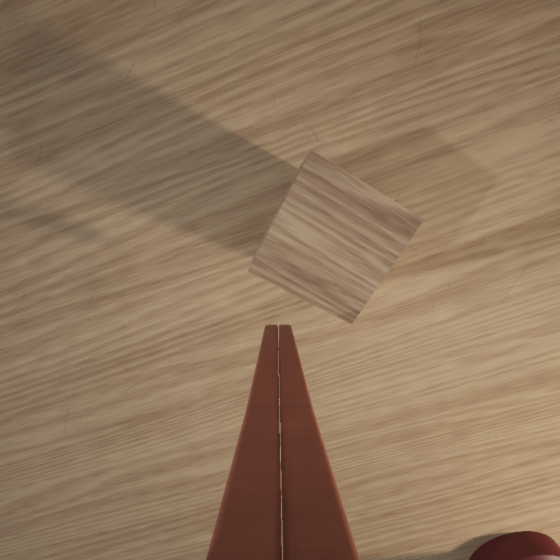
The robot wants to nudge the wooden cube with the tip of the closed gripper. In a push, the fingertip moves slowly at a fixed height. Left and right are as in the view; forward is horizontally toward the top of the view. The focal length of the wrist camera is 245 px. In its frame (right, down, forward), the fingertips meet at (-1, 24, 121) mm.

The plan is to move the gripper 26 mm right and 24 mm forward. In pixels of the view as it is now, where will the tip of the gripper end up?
(334, 281)

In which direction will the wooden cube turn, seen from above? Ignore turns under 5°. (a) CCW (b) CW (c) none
a

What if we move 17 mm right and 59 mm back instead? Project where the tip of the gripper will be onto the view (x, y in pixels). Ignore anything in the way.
(308, 421)
